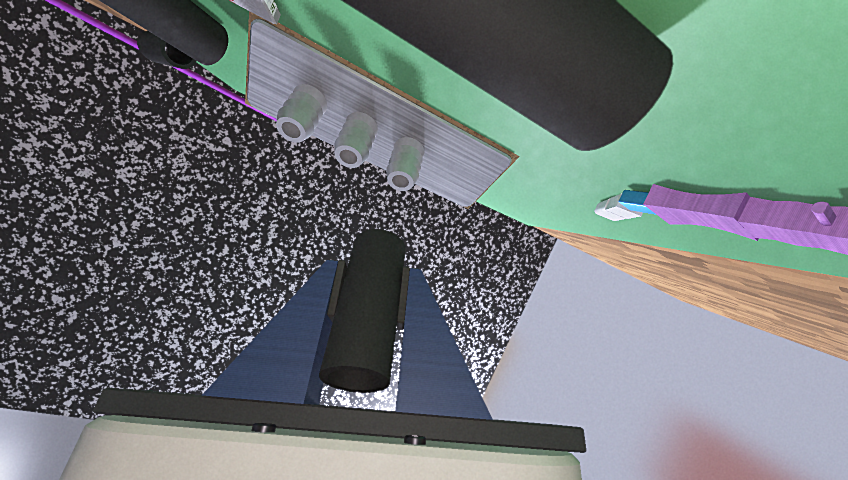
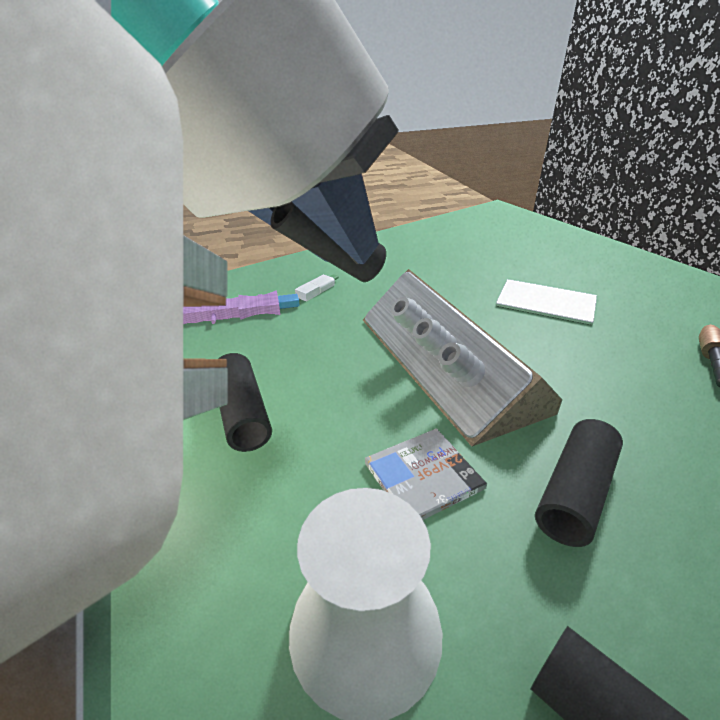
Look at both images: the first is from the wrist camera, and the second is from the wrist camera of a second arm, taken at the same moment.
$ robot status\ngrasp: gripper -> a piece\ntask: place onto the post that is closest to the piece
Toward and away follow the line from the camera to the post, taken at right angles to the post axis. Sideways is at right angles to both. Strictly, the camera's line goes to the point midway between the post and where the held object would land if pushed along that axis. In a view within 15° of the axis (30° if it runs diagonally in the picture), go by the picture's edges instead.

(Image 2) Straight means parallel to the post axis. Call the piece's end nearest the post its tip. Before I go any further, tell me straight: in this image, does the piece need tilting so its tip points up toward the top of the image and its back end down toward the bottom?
No
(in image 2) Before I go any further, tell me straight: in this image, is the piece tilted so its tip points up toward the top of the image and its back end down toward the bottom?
Yes
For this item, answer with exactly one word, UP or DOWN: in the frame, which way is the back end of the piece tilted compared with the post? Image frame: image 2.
DOWN
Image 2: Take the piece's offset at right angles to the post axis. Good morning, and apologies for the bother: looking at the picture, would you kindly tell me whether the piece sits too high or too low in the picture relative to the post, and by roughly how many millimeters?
Too high, by 6 mm
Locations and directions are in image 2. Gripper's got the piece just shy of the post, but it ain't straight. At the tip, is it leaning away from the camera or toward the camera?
Toward
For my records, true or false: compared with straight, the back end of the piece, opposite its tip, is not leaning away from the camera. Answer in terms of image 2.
False
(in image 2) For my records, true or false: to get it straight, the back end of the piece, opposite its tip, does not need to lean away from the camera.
True
